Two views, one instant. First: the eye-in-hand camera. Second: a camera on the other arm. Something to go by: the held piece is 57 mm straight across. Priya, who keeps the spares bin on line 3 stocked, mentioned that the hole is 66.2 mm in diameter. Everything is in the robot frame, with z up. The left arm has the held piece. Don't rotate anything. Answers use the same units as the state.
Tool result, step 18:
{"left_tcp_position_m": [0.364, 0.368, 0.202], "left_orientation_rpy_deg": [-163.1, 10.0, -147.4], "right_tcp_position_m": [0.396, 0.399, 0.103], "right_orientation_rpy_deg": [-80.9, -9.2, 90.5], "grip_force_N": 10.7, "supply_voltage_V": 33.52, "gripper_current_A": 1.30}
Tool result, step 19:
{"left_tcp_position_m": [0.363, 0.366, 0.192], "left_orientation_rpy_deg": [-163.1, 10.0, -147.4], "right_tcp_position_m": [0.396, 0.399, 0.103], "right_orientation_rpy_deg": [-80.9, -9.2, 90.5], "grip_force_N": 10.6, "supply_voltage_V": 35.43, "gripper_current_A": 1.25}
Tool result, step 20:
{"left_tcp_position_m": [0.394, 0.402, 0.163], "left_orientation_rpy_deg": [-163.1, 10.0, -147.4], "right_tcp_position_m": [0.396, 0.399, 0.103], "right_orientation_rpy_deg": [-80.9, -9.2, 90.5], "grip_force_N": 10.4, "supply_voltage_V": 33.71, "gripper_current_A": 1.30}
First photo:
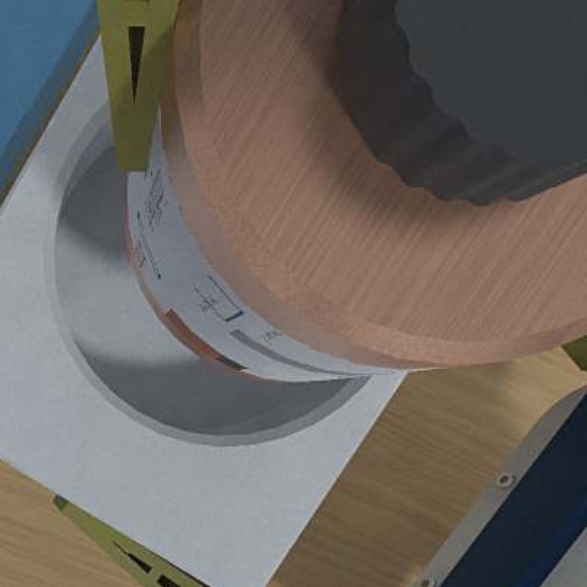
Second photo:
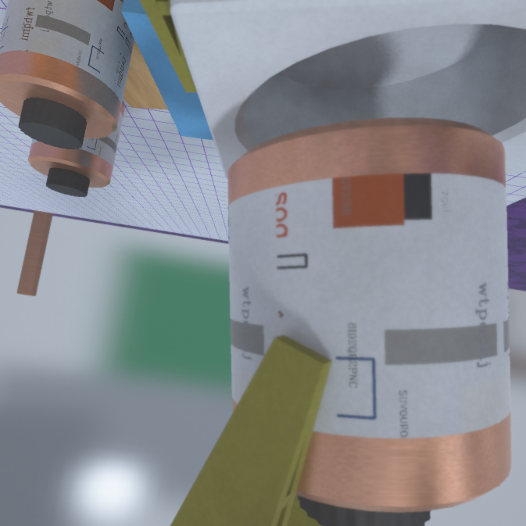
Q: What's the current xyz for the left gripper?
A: [0.394, 0.402, 0.163]

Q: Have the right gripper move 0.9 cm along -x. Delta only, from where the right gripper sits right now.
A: [-0.009, 0.000, 0.000]
